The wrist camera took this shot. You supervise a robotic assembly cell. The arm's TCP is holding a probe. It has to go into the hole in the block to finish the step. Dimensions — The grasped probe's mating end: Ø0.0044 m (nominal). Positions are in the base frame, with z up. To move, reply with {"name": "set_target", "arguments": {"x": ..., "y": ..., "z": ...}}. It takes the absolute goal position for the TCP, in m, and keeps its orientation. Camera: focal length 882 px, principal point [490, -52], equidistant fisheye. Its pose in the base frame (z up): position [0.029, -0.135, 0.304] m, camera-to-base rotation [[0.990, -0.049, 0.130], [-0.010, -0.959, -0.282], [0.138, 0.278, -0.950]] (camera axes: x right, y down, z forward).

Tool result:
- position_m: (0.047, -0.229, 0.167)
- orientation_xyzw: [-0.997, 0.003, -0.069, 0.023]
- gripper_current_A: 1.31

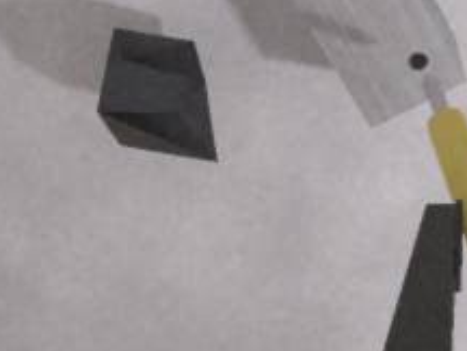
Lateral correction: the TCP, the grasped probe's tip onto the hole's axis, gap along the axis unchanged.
{"name": "set_target", "arguments": {"x": 0.045, "y": -0.231, "z": 0.167}}

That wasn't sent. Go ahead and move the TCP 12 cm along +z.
{"name": "set_target", "arguments": {"x": 0.047, "y": -0.229, "z": 0.287}}
